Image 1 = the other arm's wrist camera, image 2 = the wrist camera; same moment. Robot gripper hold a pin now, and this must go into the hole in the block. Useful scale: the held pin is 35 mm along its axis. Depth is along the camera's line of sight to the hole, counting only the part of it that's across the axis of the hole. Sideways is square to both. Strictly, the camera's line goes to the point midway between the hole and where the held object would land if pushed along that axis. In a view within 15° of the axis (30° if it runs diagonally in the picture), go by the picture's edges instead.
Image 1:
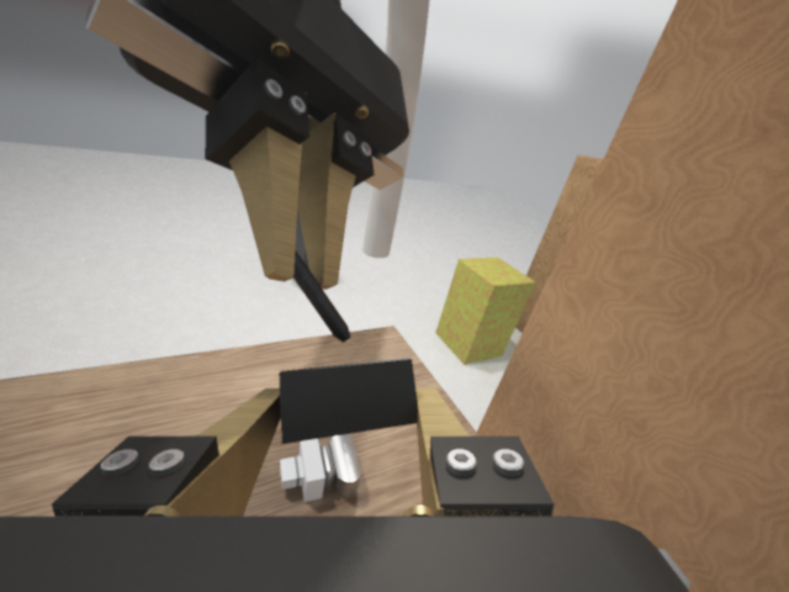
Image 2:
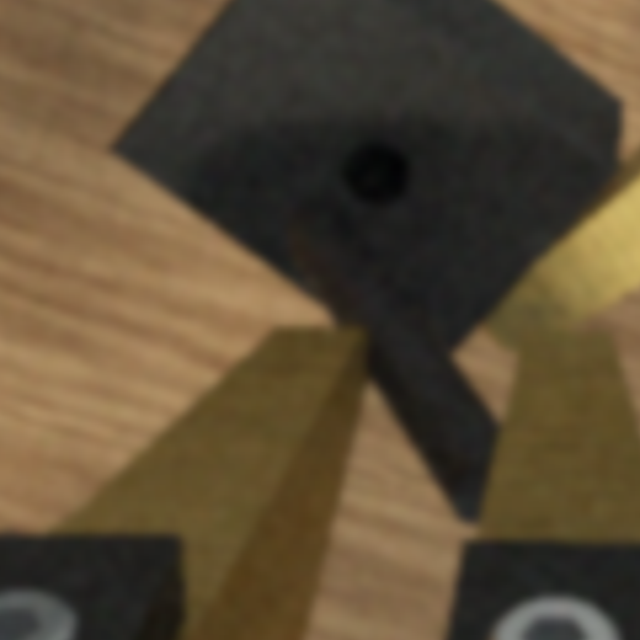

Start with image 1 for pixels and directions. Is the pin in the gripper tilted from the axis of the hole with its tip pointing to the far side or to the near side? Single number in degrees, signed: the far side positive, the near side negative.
17

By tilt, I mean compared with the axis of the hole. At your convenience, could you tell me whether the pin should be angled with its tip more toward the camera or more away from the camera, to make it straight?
Toward

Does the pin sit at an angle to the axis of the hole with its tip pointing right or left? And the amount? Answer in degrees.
right, 29°

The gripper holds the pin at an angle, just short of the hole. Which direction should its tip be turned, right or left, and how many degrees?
Left, 29 degrees

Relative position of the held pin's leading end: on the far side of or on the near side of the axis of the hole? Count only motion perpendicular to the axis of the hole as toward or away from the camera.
far side
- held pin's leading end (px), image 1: (346,339)
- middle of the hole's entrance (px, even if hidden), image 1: (339,368)
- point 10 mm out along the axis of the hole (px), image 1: (336,336)
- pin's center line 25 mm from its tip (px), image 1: (302,275)
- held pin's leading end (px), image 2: (306,214)
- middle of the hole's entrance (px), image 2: (377,173)
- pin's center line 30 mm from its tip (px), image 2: (461,443)
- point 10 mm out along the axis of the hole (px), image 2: (356,223)
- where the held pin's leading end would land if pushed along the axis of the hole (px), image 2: (328,170)
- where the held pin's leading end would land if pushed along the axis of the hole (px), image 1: (349,367)
